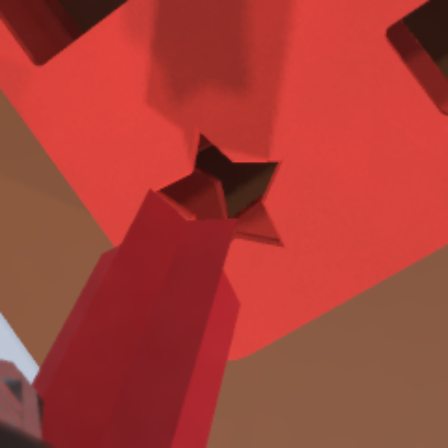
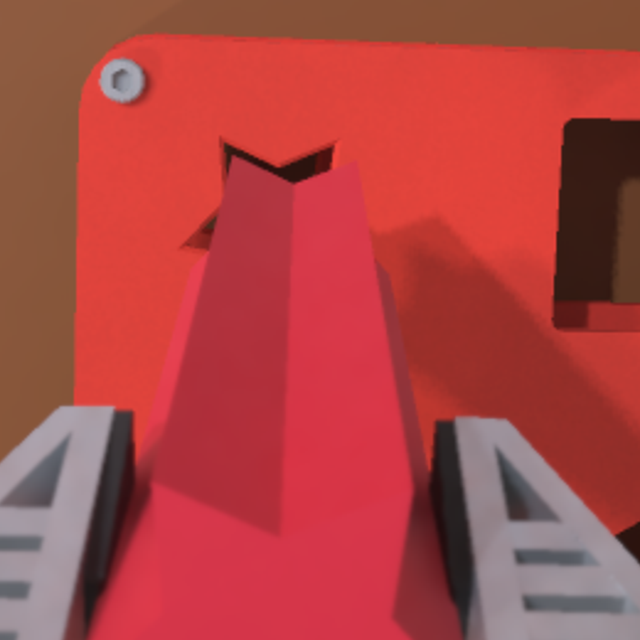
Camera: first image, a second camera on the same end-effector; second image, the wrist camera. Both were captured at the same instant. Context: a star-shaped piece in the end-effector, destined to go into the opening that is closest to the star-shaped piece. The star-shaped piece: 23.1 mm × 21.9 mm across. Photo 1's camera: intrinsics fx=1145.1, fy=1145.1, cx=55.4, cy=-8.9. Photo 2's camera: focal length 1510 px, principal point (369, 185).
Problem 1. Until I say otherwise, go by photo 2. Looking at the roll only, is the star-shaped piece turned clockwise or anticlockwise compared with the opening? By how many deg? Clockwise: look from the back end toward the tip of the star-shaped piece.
0 degrees
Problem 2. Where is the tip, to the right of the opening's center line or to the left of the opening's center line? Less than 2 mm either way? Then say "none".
none
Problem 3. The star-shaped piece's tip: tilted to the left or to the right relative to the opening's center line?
right
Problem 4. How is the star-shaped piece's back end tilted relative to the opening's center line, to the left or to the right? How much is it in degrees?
5 degrees left
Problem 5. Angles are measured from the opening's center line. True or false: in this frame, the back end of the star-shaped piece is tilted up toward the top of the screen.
False
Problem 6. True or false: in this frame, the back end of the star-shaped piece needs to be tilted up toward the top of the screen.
True
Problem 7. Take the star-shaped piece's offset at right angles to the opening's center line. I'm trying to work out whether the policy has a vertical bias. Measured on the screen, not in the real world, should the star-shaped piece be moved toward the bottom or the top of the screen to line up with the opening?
Bottom
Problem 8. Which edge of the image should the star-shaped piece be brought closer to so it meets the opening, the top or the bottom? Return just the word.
bottom
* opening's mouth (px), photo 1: (222, 198)
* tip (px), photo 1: (176, 258)
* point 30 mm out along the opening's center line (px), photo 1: (174, 265)
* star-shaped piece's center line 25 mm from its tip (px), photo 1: (147, 333)
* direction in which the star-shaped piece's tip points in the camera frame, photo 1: [0.26, -0.20, 0.94]
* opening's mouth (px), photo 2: (277, 219)
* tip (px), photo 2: (292, 240)
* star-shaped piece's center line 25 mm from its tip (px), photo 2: (289, 302)
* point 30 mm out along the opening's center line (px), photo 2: (296, 260)
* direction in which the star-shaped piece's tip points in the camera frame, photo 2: [-0.04, -0.21, 0.98]
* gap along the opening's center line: 25.1 mm
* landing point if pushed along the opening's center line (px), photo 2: (276, 209)
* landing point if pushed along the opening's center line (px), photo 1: (216, 203)
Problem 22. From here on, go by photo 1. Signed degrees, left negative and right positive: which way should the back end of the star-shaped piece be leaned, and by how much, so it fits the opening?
-7°
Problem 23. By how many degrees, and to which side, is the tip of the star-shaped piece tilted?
7° to the left
